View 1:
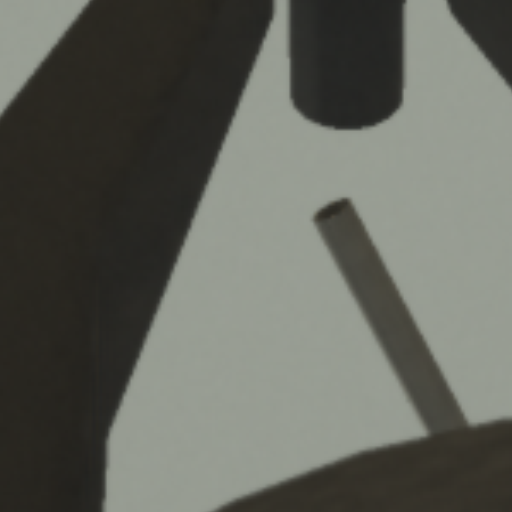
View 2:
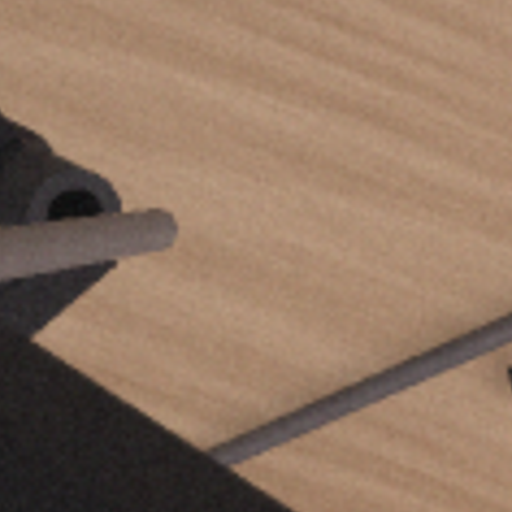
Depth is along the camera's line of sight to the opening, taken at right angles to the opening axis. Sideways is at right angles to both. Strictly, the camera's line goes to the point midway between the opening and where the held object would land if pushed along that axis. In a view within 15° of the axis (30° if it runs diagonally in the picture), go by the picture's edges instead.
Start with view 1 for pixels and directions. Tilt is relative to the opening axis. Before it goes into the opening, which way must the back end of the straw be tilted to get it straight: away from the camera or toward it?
The back end must be tilted 22° away from the camera.
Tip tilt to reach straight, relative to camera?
22° toward the camera.
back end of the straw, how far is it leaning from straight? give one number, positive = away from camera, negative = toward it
-22°
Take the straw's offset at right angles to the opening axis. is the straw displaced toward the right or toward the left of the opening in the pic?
toward the left
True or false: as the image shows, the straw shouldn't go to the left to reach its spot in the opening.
True
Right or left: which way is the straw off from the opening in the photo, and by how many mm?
Left, 2 mm
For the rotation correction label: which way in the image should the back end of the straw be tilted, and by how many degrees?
Left, 27°
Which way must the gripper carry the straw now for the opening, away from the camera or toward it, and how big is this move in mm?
Toward the camera, 4 mm.
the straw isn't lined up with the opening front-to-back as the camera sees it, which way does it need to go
forward, toward the camera
